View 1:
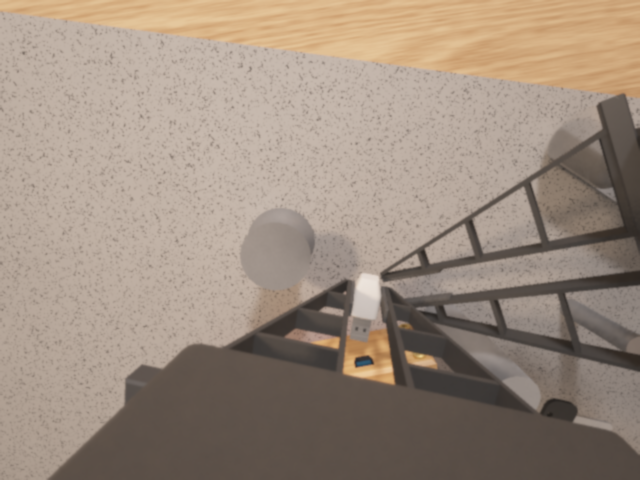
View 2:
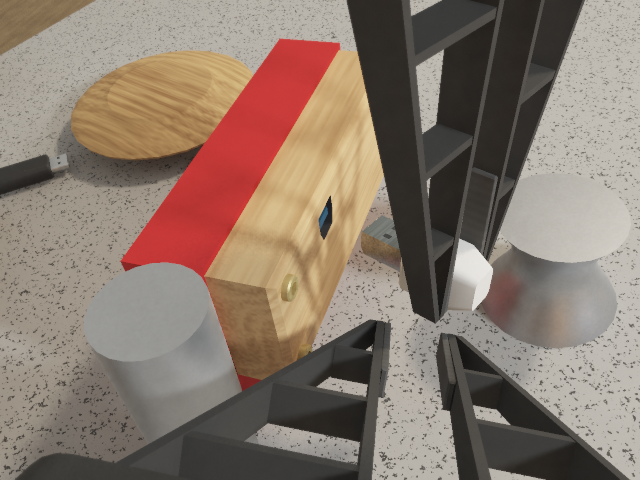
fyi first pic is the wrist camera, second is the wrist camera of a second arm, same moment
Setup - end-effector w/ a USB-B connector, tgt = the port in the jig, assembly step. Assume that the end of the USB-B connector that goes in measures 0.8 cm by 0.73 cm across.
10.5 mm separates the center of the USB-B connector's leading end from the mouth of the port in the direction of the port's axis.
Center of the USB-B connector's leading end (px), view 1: [358, 337]
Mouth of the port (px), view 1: [363, 361]
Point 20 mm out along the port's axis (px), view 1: [356, 321]
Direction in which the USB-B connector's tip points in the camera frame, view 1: [-0.15, 0.97, 0.20]
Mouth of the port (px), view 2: [326, 219]
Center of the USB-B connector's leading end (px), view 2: [370, 235]
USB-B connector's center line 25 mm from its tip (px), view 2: [464, 280]
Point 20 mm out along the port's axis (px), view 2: [409, 232]
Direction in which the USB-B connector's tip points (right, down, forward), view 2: [-0.77, -0.40, 0.49]
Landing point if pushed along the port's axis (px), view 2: [327, 228]
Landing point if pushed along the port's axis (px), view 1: [362, 357]

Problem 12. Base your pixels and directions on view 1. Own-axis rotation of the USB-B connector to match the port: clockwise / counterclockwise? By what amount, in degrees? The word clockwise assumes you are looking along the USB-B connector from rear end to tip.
Counterclockwise, 9°

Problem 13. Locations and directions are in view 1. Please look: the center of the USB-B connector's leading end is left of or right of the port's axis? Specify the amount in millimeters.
Left, 0.3 mm

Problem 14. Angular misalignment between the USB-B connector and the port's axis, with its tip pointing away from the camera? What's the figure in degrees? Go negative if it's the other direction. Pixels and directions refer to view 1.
-3

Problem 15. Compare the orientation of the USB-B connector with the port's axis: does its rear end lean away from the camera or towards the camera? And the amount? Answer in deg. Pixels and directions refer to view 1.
Away, 3°

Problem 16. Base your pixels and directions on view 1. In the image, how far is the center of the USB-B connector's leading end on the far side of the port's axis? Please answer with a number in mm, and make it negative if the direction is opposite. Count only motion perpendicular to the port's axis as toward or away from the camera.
3.1

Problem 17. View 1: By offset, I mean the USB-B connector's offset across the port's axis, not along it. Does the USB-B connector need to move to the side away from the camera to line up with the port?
No

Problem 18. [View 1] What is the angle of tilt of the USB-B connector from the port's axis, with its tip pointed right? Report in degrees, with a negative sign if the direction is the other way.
-19

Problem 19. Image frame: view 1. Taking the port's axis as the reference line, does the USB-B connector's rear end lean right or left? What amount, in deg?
Right, 19°
